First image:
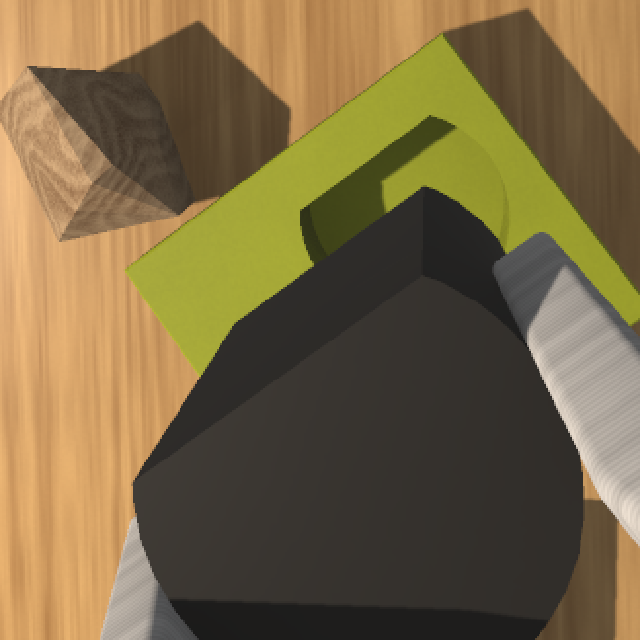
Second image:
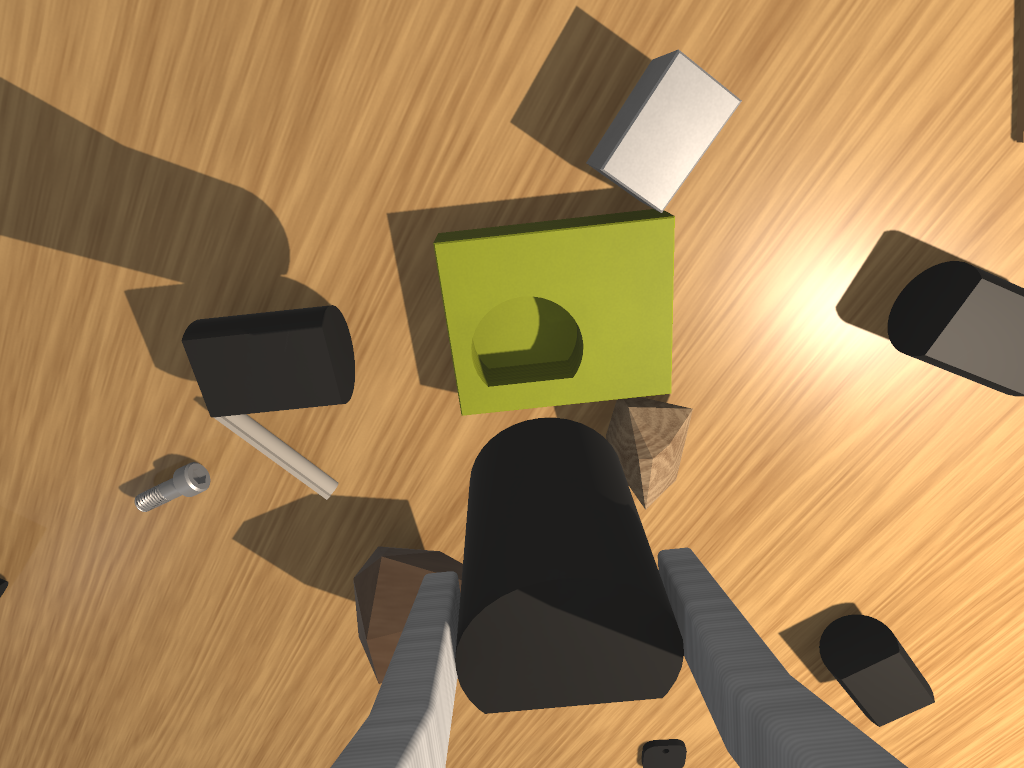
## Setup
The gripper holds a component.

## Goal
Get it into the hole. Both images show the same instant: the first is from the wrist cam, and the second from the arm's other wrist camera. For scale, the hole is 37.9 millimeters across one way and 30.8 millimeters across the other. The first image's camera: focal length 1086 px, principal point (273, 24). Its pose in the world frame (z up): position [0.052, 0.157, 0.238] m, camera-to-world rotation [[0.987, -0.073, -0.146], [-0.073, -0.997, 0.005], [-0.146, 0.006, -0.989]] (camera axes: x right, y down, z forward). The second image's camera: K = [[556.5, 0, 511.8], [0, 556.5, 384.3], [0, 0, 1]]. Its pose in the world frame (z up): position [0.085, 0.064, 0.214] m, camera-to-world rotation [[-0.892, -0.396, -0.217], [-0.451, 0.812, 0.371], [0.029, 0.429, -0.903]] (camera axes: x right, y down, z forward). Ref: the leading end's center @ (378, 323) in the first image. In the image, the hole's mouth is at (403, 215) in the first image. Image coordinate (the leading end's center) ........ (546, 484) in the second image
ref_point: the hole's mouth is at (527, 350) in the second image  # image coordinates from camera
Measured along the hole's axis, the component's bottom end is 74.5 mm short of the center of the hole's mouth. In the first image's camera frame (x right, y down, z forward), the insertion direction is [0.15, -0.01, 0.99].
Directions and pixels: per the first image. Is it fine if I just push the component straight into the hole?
Yes. It's lined up and straight, so slide it straight in.
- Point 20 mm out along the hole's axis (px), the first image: (400, 237)
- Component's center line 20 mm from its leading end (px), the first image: (368, 380)
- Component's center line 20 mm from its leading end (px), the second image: (554, 548)
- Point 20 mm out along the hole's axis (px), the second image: (530, 375)
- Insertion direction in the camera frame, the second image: [-0.03, -0.43, 0.90]
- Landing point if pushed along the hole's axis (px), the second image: (527, 354)
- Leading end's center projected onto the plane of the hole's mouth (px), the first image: (398, 209)
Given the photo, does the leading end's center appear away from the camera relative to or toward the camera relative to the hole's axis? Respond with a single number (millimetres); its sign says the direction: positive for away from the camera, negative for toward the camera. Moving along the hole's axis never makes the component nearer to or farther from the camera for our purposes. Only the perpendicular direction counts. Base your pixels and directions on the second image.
1.4
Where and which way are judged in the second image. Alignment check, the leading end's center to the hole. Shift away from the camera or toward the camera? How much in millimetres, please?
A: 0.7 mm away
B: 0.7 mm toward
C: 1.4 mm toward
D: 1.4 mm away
C
